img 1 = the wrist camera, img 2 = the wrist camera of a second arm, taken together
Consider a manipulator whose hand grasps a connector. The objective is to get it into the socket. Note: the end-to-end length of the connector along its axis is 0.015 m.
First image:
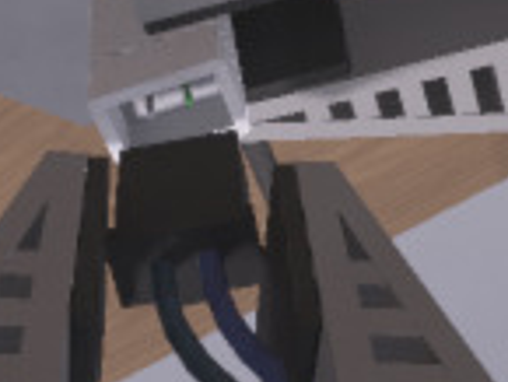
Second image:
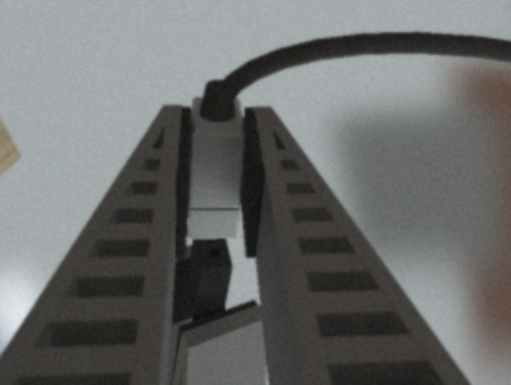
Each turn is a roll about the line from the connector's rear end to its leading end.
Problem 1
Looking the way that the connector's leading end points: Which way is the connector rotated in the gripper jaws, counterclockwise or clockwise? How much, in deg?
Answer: Counterclockwise, 15°
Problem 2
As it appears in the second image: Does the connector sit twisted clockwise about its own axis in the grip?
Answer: Yes
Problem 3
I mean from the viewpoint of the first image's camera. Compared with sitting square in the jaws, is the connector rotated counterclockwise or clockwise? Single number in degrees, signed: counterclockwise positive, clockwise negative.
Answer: +15
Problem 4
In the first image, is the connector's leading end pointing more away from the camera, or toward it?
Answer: Away
